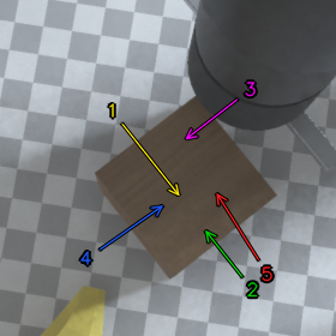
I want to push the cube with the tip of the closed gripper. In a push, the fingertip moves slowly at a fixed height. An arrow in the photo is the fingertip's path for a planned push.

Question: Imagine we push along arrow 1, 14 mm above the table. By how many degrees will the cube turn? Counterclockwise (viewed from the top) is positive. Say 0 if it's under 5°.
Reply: 0

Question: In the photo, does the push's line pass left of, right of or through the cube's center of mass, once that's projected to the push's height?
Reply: Through it

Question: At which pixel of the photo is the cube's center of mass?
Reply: (182, 192)

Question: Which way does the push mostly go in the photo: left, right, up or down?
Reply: down

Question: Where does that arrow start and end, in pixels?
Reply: From (122, 123) to (178, 194)
